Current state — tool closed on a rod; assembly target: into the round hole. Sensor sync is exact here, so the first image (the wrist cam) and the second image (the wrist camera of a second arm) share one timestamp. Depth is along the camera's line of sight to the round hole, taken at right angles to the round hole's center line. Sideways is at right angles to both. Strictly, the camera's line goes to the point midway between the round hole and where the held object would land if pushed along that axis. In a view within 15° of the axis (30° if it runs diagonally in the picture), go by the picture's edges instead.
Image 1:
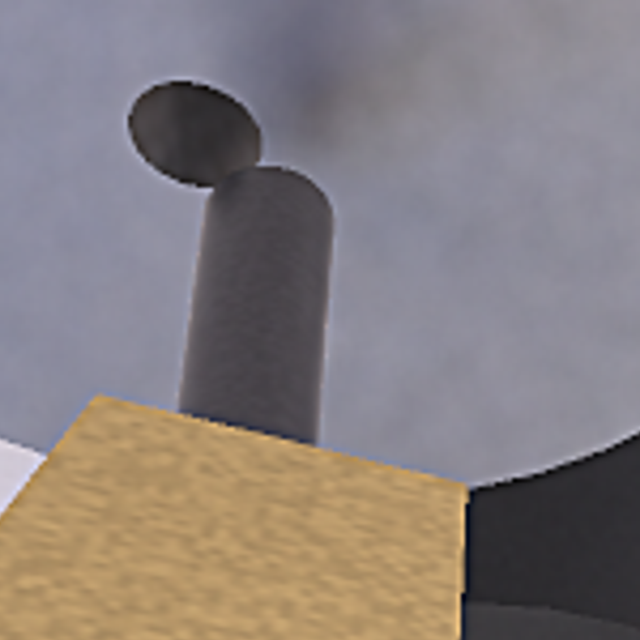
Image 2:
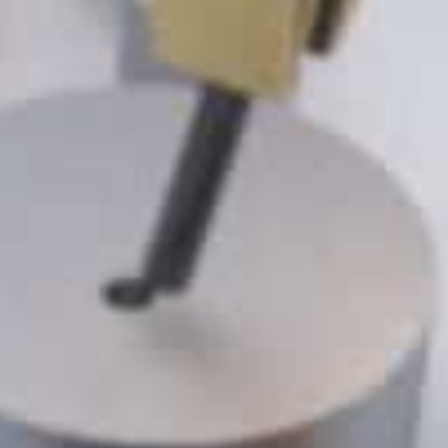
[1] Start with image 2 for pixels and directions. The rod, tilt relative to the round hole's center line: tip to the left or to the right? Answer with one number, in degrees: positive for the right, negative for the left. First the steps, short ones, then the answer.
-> Tip at (163, 283)
20 mm back along its center line: (225, 103)
If it were straight, that would be at (175, 109)
The difference has a component of 49.7 px to the right
At about 11.07 px/mm, that's 49.7 / 11.07 = 4.5 mm
Its back end leans asin(4.5 / 20) = 13° that way, so its tip points to the left
=> -13
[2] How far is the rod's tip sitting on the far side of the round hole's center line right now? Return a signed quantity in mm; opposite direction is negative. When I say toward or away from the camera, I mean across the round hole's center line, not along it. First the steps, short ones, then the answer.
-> Image 2: tip at (163, 283), round hole at (128, 294)
Image 1: tip at (269, 215), round hole at (195, 135)
Let g be the gap along the axis, d the offset away from image 2's camera, and s the offset to the right in image 2
s ≈ 3.2 mm
In image 2 it looks 1.2 mm out along the axis: 0.77 g + 0.63 d - 0.01 s = 1.2
In image 1 it looks 1.9 mm out along the axis: 0.66 g - 0.6 d - 0.45 s = 1.9
Solving: g = 3.2 mm, d = -2.0 mm
=> -2.0
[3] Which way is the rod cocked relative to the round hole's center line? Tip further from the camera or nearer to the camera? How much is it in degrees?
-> nearer, 7 deg
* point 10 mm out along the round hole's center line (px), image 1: (130, 294)
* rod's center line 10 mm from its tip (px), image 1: (255, 346)
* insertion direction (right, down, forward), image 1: [0.04, -0.67, 0.74]
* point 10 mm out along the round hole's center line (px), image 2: (133, 210)
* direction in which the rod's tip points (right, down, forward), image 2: [-0.30, 0.87, 0.39]
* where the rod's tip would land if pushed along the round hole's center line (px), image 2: (161, 309)
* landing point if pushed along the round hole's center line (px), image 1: (288, 165)
